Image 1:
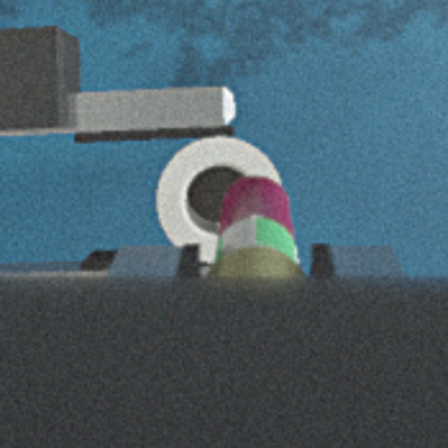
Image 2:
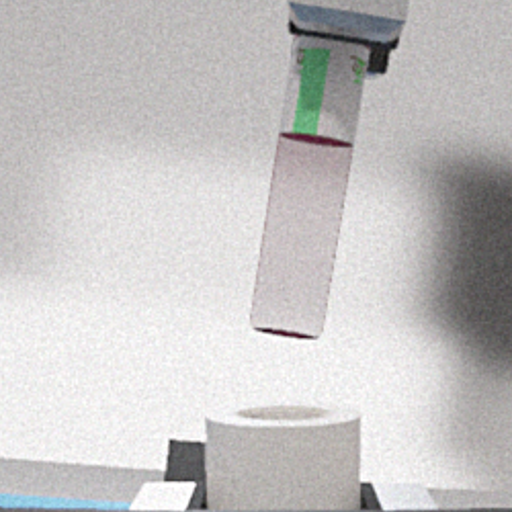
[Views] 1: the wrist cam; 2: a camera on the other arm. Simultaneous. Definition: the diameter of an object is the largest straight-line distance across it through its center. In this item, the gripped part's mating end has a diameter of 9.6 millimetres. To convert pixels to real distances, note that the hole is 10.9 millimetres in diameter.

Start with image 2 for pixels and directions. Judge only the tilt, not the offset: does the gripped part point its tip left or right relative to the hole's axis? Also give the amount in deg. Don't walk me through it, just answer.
left, 9°

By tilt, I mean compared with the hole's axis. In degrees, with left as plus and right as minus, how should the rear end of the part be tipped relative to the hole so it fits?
+9°

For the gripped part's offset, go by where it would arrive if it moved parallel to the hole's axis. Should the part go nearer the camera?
Yes

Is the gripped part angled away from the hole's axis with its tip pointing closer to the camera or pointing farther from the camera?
farther

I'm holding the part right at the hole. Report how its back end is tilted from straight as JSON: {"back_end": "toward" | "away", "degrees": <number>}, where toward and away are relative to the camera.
{"back_end": "toward", "degrees": 4}

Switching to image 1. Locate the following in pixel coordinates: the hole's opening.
(220, 200)

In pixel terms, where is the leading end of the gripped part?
(255, 205)

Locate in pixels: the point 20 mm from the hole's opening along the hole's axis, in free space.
(223, 211)

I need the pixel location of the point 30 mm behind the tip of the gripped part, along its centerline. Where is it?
(255, 269)

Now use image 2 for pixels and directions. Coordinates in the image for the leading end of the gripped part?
(284, 333)

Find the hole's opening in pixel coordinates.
(283, 412)

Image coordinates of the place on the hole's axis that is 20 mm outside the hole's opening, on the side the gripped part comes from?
(282, 250)

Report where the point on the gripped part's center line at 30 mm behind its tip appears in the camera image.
(322, 104)

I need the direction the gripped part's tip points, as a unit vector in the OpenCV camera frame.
[-0.16, 0.96, 0.25]

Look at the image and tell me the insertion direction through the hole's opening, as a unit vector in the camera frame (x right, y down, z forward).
[0.01, 0.98, 0.18]

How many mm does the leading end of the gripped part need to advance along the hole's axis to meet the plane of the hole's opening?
10 mm

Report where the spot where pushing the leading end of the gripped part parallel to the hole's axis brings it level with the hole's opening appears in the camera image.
(285, 406)

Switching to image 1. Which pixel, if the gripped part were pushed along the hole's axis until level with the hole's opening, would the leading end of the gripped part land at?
(251, 201)

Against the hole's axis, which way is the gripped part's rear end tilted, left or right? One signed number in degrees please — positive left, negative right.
4

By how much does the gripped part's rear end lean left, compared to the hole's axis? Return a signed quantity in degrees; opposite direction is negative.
4
